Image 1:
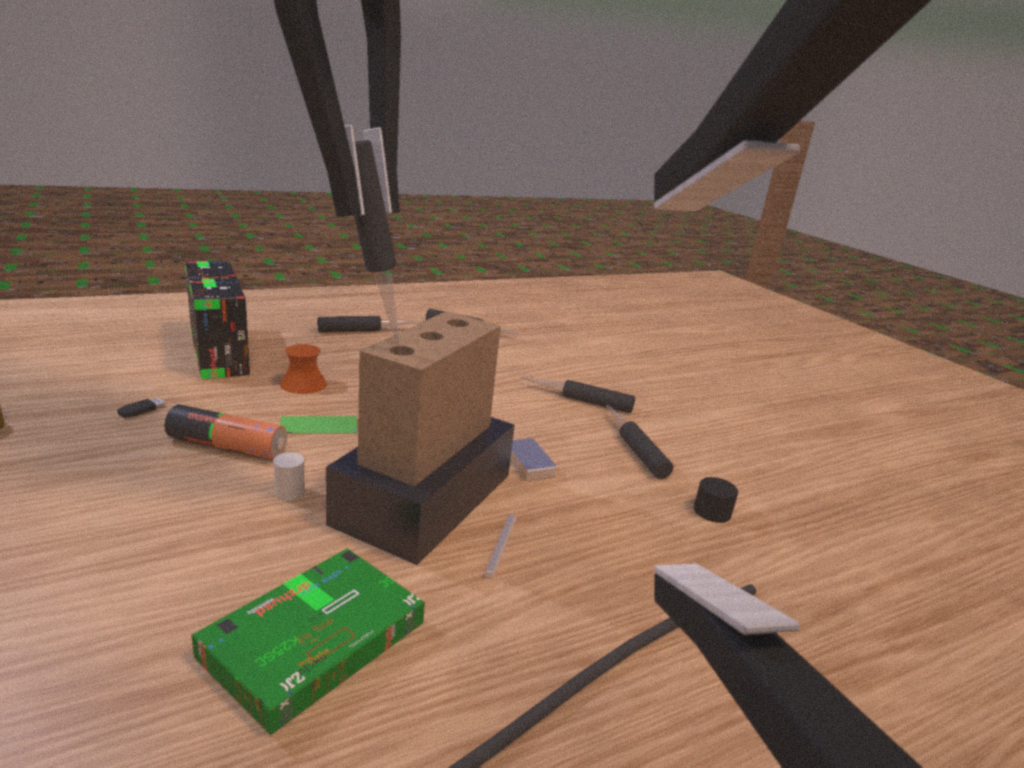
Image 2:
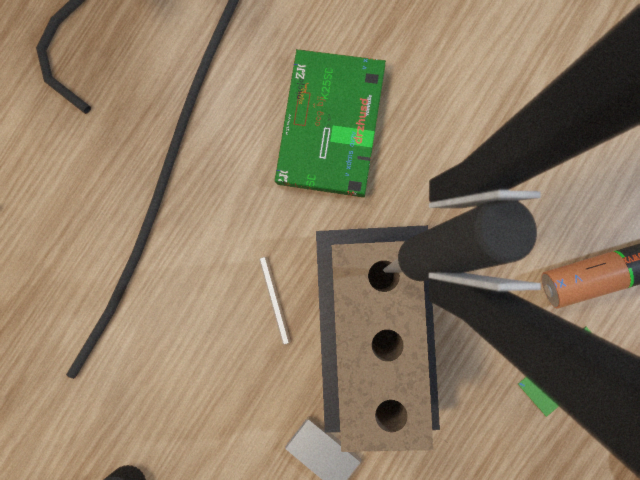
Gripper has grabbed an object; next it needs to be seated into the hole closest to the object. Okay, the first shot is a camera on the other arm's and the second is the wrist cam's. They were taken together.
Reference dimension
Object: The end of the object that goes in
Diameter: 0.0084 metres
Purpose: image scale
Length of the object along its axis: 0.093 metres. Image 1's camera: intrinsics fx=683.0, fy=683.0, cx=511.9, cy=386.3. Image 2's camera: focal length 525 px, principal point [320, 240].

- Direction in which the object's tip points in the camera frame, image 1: [0.14, 0.92, 0.38]

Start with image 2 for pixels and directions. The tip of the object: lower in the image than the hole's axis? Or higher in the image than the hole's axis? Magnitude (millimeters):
Higher, 2 mm

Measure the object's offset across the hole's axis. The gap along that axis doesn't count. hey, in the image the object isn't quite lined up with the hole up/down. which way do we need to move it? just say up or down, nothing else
down
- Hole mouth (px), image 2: [383, 276]
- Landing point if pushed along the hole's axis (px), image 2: [385, 270]
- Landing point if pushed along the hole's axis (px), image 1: [398, 351]
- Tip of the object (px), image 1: [398, 345]
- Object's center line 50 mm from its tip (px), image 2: [433, 254]
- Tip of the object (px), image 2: [385, 270]
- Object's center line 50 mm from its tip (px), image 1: [376, 241]

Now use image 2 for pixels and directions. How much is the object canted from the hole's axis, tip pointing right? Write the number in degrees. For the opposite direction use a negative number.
-13.5

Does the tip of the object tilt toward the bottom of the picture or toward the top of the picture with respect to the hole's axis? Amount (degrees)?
Down, 5.1 deg

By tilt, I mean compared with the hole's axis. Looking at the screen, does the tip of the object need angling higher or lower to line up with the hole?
Higher
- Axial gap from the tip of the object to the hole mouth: 3 mm
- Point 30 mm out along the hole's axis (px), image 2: [387, 276]
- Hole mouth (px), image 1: [401, 350]

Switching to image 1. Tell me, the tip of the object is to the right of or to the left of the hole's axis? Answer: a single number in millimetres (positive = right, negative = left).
-2
